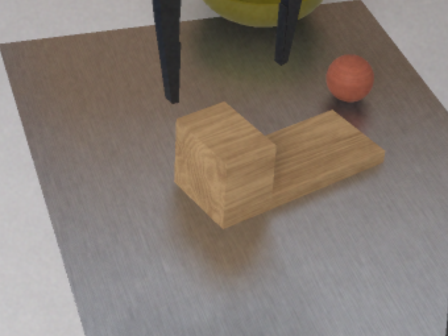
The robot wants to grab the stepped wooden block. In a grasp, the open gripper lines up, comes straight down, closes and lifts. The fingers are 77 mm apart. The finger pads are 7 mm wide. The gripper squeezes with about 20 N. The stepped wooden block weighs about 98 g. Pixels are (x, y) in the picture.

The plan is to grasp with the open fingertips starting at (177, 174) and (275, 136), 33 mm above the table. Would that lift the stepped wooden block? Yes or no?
Yes
